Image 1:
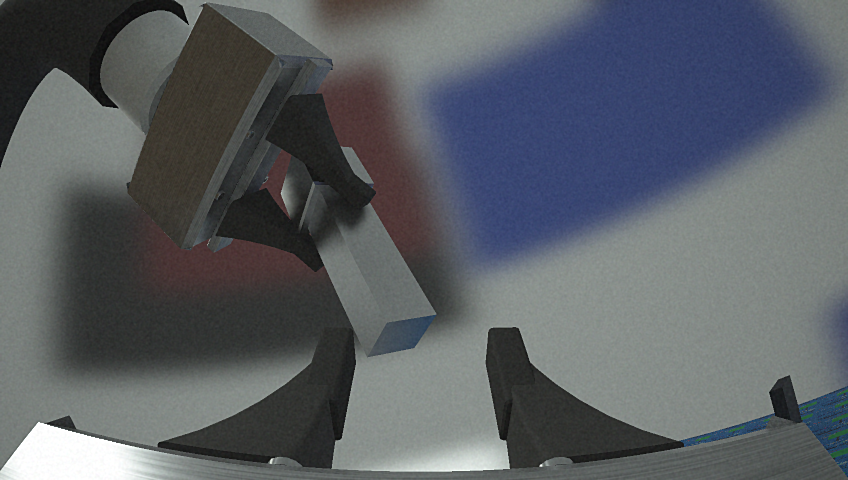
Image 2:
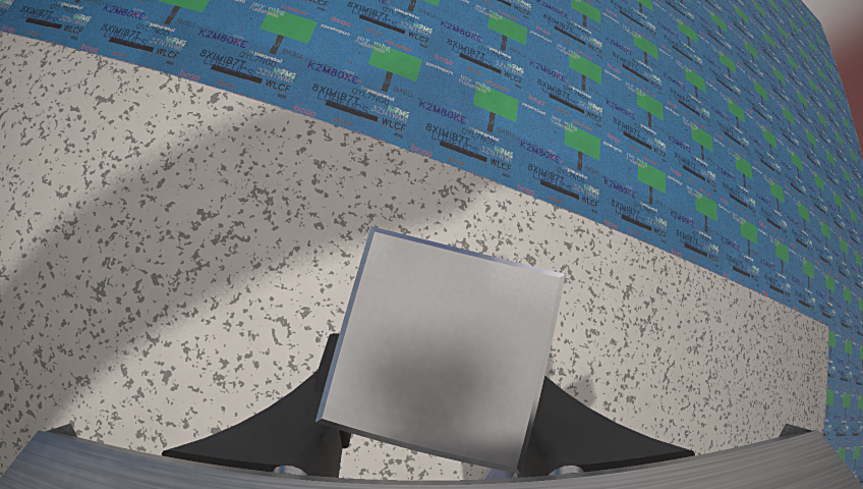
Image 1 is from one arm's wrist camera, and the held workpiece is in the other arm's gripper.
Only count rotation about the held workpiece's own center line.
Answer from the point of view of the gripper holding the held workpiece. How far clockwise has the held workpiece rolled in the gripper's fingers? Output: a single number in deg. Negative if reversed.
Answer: 14
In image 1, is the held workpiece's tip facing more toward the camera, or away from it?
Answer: toward
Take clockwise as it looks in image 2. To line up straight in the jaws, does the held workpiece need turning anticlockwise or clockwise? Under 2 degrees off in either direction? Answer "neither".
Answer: anticlockwise
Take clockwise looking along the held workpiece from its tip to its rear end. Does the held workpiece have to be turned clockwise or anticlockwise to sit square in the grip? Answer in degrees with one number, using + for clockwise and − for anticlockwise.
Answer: 14
